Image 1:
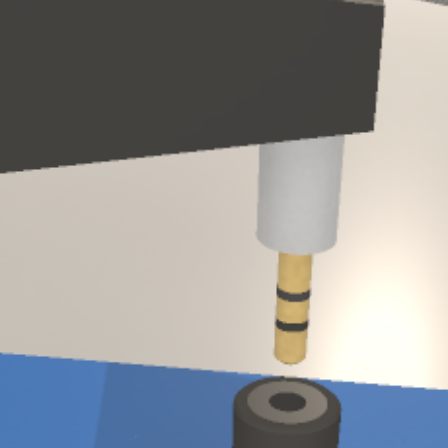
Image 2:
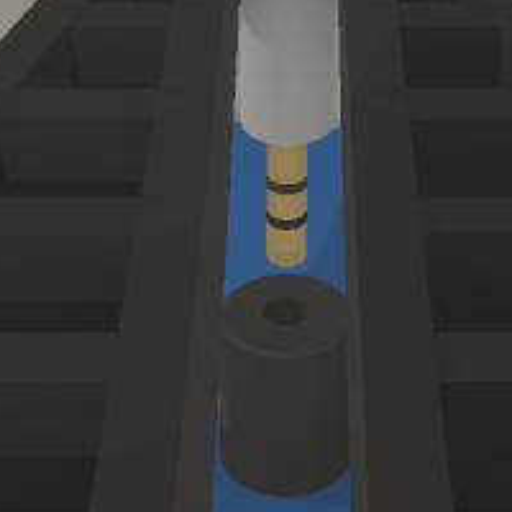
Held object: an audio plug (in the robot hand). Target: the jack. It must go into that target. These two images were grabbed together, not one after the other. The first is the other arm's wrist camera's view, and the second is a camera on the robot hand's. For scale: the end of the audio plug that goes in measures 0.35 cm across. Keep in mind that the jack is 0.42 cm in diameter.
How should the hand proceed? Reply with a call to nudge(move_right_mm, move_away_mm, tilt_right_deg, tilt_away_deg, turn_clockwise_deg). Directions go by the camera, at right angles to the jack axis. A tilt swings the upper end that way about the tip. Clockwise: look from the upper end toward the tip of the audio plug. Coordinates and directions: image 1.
nudge(0.0, 0.0, 0, 0, 0)
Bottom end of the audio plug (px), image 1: (289, 359)
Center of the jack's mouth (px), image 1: (287, 402)
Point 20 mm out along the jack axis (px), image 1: (297, 231)
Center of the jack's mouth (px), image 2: (286, 311)
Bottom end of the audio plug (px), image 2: (286, 259)
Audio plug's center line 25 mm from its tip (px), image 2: (288, 6)
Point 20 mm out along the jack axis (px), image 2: (286, 114)
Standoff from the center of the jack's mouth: 5.5 mm
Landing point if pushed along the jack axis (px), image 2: (286, 311)
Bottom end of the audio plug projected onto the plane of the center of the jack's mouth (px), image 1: (287, 402)
